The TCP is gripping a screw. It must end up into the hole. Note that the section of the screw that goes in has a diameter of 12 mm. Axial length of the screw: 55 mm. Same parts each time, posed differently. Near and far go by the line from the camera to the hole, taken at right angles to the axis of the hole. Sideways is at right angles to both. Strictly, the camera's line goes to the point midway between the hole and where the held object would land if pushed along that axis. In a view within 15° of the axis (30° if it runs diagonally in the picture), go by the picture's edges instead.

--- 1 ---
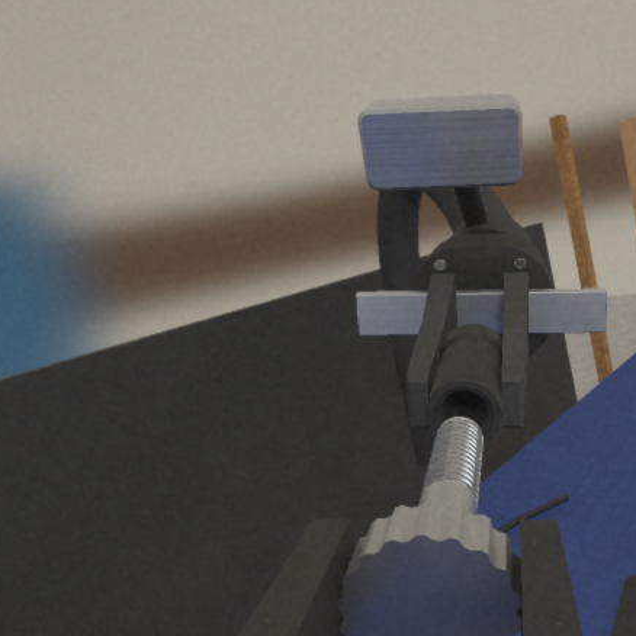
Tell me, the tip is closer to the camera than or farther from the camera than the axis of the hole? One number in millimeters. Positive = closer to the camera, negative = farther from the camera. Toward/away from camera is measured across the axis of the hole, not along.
0

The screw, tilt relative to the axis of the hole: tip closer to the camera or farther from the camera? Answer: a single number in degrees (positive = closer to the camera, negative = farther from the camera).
0

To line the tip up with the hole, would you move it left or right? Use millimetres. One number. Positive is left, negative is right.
0
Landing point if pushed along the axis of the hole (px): [463, 415]

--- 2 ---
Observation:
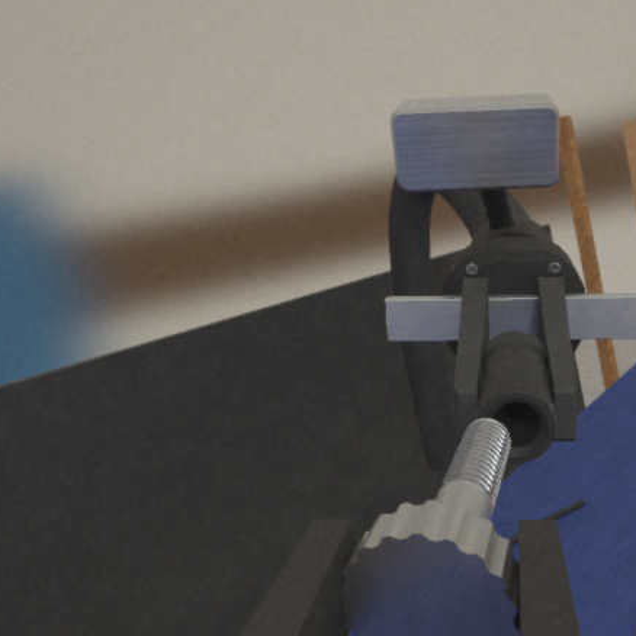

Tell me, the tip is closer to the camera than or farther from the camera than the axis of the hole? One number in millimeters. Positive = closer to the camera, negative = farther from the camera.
0

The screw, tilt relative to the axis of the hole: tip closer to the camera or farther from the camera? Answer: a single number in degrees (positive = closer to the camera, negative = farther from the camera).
0

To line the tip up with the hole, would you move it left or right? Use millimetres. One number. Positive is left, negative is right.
-7
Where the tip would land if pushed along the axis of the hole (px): [488, 428]

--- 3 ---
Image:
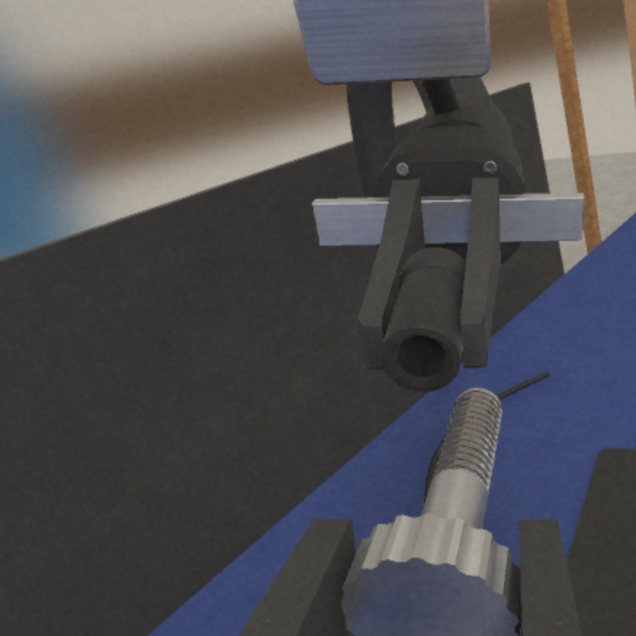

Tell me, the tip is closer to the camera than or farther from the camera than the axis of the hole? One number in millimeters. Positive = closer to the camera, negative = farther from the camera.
-4

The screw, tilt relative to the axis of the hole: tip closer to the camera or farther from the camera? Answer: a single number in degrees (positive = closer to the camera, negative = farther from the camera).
-2

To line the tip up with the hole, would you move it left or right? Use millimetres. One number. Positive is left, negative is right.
16
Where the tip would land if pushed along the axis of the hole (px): [480, 380]

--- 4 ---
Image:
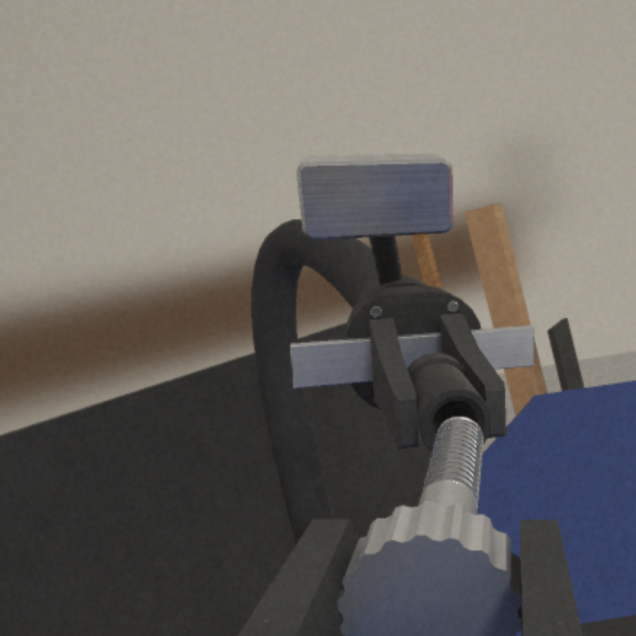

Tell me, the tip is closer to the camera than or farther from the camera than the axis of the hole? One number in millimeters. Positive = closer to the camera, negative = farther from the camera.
4

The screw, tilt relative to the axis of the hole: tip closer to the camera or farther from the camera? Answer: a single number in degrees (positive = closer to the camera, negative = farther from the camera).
1

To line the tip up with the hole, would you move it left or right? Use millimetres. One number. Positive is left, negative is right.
-1
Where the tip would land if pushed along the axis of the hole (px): [447, 414]

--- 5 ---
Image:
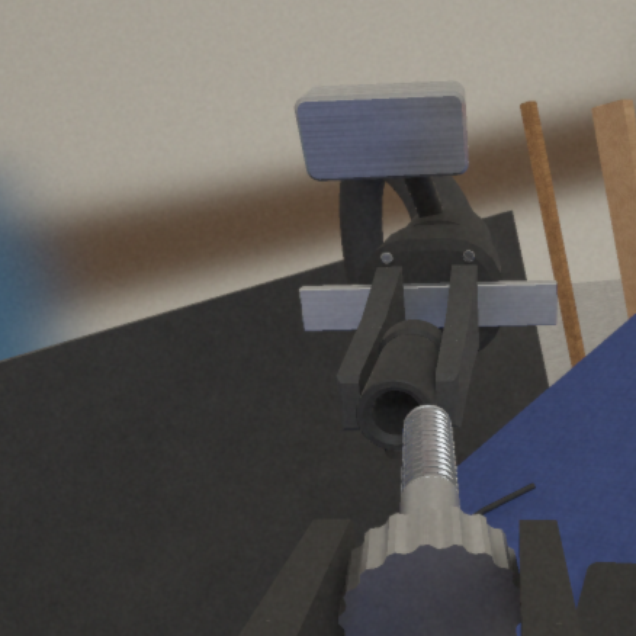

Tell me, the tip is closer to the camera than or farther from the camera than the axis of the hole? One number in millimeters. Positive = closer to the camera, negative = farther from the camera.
4

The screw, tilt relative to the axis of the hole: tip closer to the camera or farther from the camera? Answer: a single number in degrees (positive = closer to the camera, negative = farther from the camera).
2

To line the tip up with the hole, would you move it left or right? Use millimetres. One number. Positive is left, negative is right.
8
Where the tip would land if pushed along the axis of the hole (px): [430, 410]

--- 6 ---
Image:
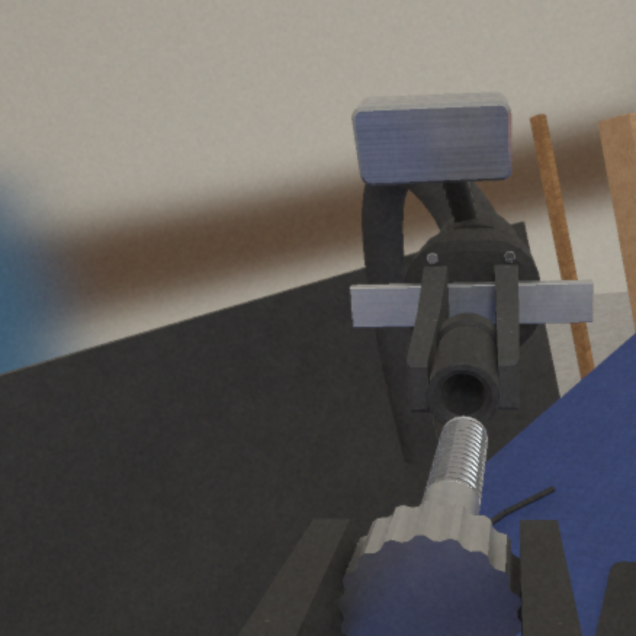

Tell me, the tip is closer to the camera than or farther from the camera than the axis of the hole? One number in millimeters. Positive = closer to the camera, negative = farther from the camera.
-1

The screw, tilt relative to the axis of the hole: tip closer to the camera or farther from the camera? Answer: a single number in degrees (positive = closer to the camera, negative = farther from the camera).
0

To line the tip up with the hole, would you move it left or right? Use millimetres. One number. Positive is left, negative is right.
1
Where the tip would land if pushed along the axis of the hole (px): [467, 402]

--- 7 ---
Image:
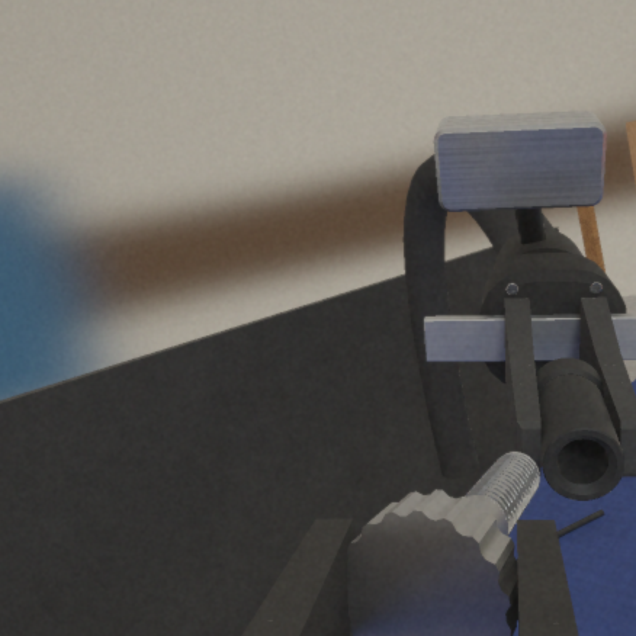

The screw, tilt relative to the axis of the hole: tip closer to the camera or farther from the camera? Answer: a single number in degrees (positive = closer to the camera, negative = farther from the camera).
-13

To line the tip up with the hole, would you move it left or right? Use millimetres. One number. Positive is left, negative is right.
-16
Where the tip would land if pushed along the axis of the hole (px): [517, 467]

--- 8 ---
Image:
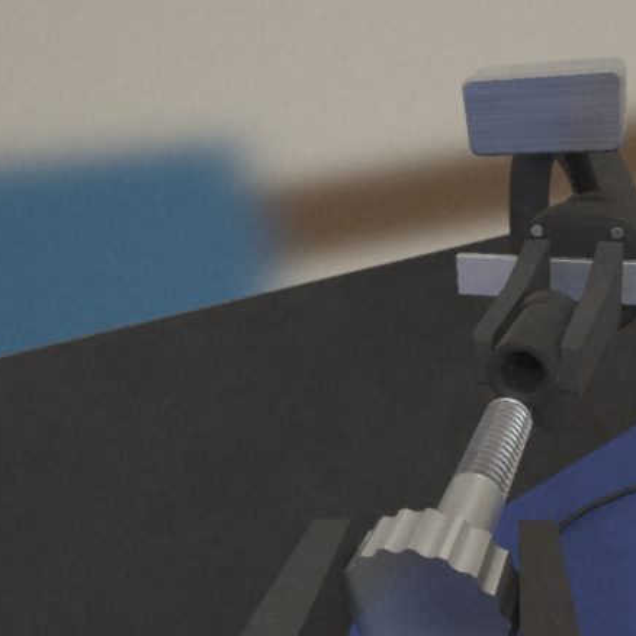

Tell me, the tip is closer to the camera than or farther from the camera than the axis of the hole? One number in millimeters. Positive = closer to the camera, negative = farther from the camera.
1

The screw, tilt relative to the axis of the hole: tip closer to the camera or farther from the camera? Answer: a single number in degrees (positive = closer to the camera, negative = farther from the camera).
4

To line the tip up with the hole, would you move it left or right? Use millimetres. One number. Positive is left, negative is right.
3
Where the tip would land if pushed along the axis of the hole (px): [530, 376]
